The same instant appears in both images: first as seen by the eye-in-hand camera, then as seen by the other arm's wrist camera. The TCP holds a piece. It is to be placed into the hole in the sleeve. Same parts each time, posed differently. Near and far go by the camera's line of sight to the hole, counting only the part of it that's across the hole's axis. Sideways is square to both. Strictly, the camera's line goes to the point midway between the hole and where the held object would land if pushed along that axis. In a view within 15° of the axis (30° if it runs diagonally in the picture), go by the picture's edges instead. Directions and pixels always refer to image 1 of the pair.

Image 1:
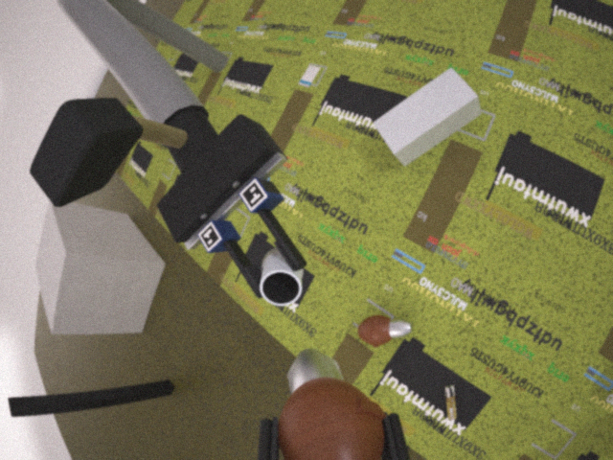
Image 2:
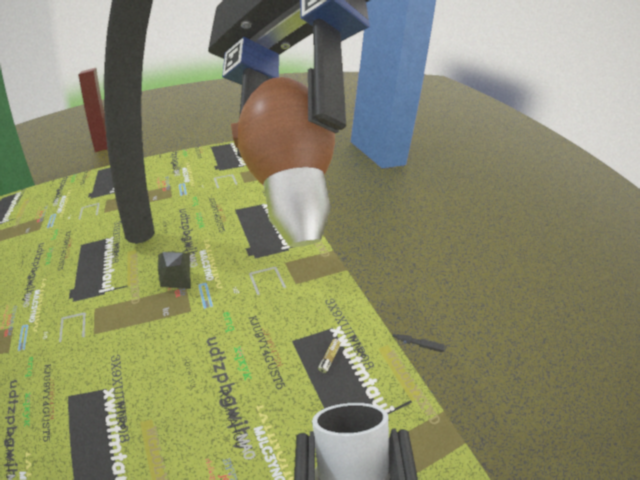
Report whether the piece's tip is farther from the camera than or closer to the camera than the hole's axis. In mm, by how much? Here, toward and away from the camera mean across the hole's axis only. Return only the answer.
0.4 mm farther

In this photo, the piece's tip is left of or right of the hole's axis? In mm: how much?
15.9 mm right

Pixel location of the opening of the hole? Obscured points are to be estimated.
(280, 288)

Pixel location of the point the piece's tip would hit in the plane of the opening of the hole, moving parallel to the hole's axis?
(305, 289)

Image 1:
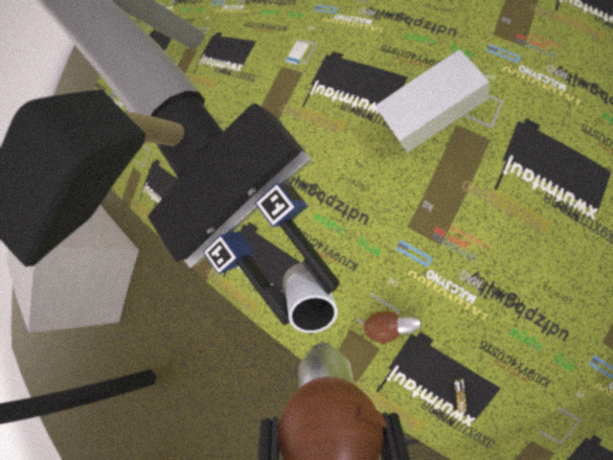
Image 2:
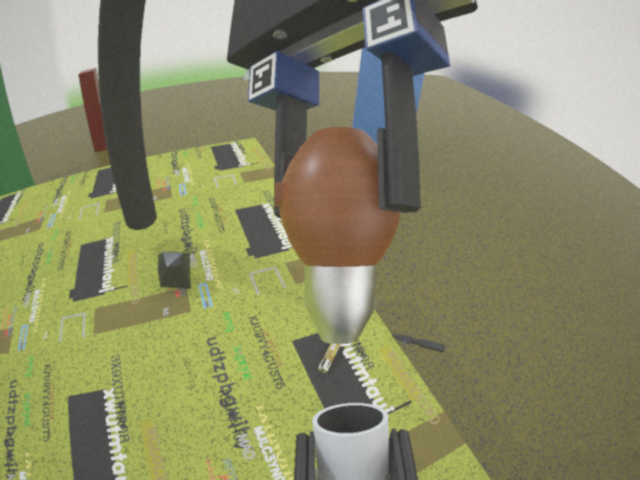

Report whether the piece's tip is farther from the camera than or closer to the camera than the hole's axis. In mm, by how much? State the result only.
2.2 mm closer

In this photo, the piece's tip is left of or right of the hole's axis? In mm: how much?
0.6 mm right

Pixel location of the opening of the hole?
(313, 314)

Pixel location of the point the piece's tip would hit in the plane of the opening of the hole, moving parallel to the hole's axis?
(313, 311)

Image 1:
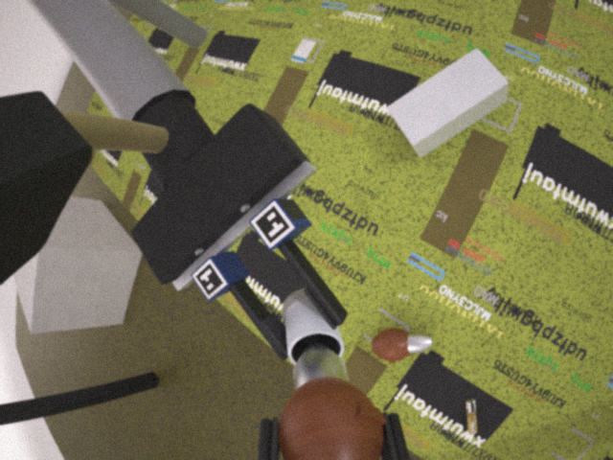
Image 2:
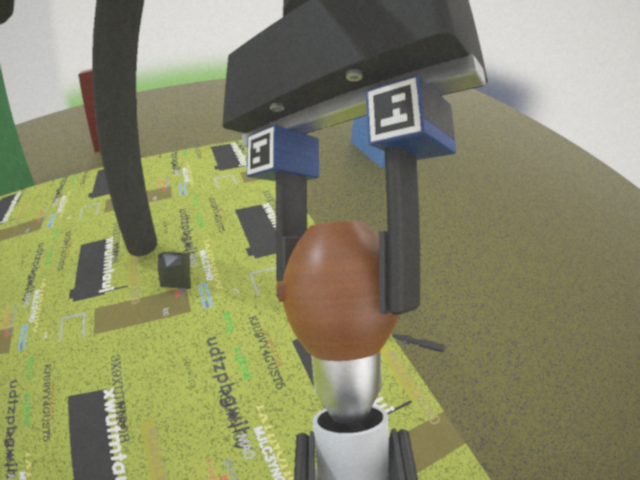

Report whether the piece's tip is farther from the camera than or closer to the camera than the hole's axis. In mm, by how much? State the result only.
0.2 mm closer

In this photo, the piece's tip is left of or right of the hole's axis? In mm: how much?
0.0 mm

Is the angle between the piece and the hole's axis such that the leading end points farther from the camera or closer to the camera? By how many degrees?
0°

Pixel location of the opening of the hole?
(316, 351)

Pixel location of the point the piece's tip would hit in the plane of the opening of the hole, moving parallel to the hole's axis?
(316, 351)

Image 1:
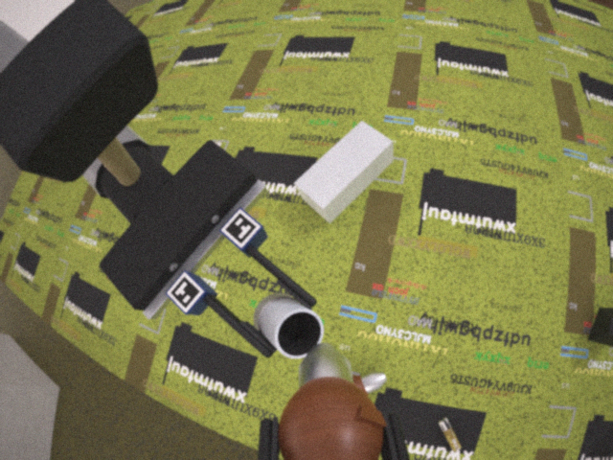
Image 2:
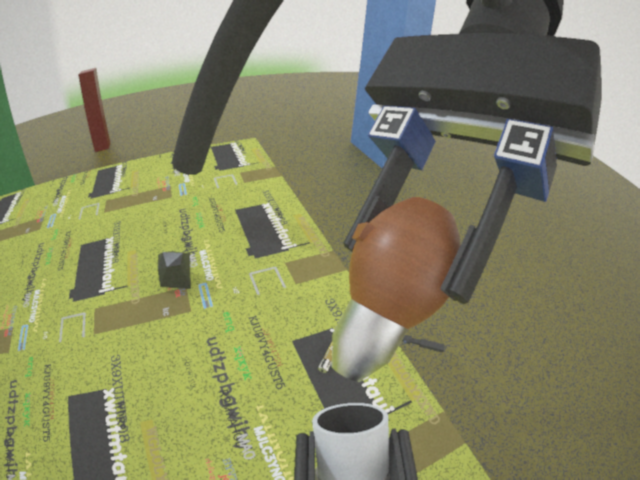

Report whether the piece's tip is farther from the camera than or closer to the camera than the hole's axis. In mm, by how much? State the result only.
6.6 mm farther

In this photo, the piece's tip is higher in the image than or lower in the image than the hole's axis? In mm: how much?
0.0 mm

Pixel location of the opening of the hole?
(299, 334)

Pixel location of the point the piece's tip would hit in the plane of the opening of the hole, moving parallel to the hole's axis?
(308, 341)
